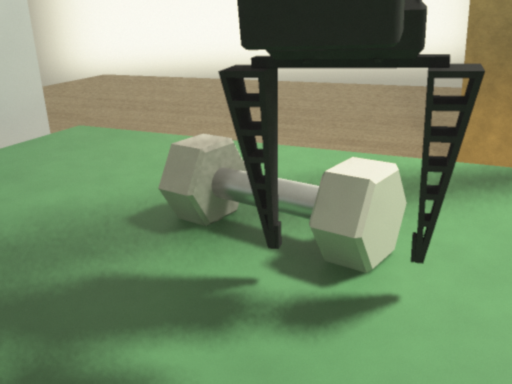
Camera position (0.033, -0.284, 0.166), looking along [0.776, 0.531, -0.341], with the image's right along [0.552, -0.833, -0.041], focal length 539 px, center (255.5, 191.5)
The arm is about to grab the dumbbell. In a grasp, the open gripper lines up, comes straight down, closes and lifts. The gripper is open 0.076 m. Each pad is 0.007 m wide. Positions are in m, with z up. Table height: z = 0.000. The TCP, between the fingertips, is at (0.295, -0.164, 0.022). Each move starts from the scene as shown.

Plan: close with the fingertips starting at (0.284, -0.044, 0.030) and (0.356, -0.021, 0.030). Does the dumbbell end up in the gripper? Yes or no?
No

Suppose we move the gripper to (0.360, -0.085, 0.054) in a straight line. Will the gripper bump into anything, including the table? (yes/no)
yes

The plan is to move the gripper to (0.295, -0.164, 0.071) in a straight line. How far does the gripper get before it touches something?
All the way

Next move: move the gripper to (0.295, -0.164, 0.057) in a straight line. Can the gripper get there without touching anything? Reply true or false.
true

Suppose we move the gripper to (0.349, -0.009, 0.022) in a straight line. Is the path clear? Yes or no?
No

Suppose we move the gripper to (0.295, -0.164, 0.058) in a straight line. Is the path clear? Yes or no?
Yes
